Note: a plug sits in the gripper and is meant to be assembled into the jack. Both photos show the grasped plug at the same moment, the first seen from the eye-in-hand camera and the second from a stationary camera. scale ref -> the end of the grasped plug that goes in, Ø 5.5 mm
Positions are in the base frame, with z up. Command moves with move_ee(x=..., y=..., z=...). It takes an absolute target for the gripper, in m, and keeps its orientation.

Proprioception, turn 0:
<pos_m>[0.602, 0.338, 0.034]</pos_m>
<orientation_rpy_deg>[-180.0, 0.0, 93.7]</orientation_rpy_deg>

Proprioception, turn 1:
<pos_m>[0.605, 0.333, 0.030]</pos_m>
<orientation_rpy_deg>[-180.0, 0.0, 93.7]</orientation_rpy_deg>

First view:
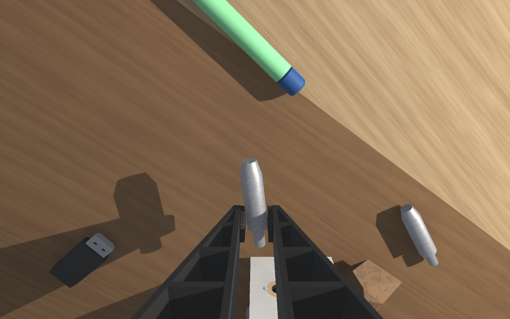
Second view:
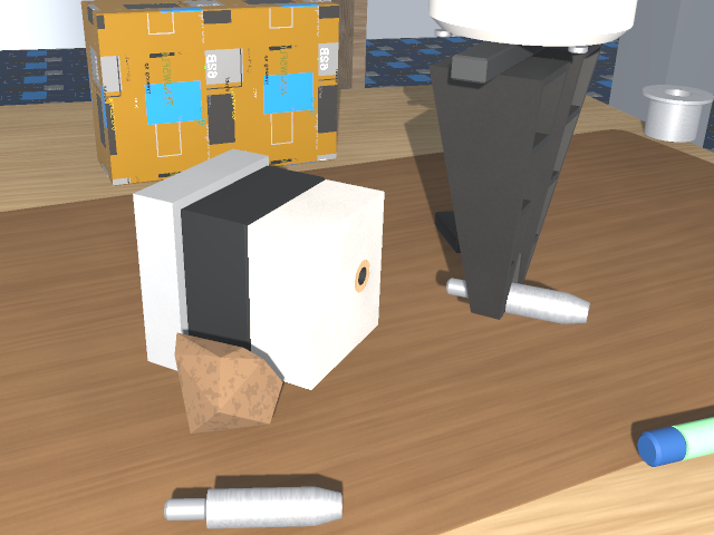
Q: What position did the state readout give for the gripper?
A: [0.605, 0.333, 0.030]
